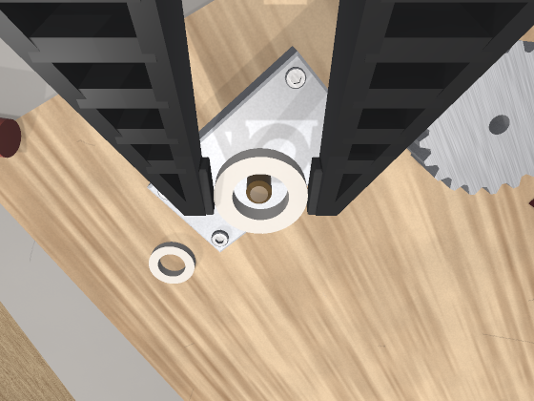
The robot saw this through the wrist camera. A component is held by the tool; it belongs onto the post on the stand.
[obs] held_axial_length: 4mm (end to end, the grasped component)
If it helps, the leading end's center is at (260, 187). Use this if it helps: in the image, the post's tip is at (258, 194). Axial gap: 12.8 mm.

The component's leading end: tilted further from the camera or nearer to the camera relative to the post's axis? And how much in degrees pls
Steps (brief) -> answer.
If it were straight, the component would be seen about 26° from end-on
It's seen about 34° from end-on
Its back end leans 34 - 26 = 8° further from the camera, so its leading end points nearer to the camera
So: 8° nearer
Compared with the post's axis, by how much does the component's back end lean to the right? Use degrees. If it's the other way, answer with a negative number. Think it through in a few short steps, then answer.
Leading end at (260, 187)
10 mm back along its center line: (260, 214)
If it were straight, that would be at (260, 208)
The difference has a component of 0.0 px to the right
At about 4.83 px/mm, that's 0.0 / 4.83 = 0.0 mm
Its back end leans asin(0.0 / 10) = 0° that way
So: 0
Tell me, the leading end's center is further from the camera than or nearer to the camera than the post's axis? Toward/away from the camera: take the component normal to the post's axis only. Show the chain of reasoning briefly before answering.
Leading end at (260, 187), post at (258, 194)
Gap along the axis ≈ 12.8 mm
Pushed straight on, it lands at (260, 166)
Its miss has a component of 28.0 px nearer to the camera
Scale that way ≈ 3.4 px/mm
Offset = 28.0 / 3.4 = 8.2 mm
So: nearer
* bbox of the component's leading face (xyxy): [215, 147, 305, 222]
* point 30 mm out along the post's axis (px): (258, 263)
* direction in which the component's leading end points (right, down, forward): [0.00, -0.55, 0.84]
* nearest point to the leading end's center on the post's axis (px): (258, 218)
